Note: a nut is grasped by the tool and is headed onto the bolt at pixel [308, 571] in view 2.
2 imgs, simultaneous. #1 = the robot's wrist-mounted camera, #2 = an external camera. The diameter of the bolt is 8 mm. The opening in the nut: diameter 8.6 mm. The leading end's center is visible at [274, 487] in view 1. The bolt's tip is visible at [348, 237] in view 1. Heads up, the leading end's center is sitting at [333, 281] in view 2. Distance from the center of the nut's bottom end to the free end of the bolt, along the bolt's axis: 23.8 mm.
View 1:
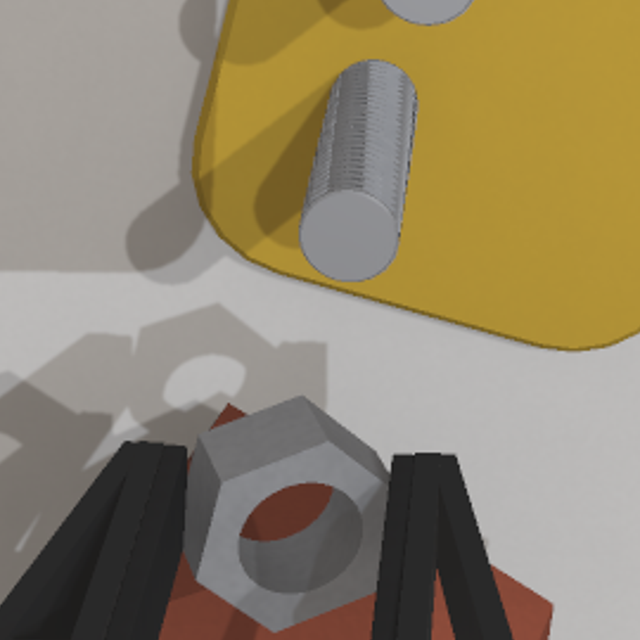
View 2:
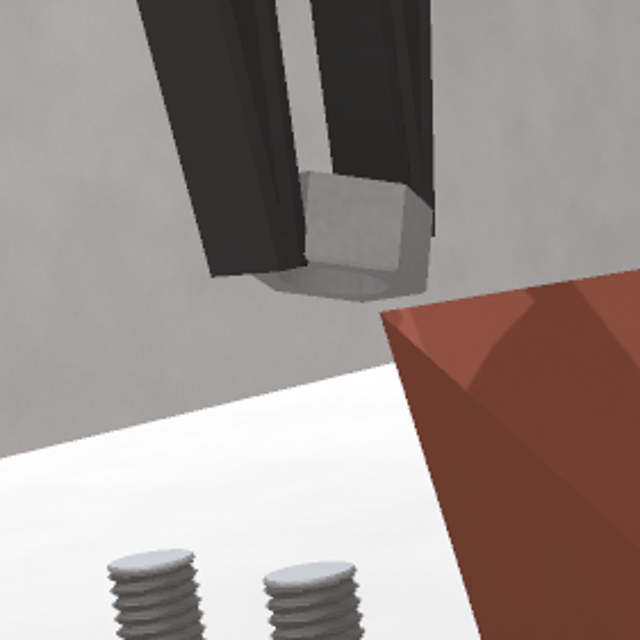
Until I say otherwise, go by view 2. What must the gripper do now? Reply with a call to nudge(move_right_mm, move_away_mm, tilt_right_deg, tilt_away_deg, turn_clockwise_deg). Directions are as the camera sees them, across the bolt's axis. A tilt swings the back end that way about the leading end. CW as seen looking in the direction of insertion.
nudge(-5.1, 7.5, -13, -17, 0)
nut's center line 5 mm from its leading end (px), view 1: [293, 525]
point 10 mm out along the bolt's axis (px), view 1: [338, 293]
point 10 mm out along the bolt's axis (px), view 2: [292, 451]
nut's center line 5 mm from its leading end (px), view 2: [339, 219]
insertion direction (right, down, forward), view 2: [0.12, 0.98, 0.15]
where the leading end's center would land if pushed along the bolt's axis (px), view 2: [373, 580]
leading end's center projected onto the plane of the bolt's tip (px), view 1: [306, 335]
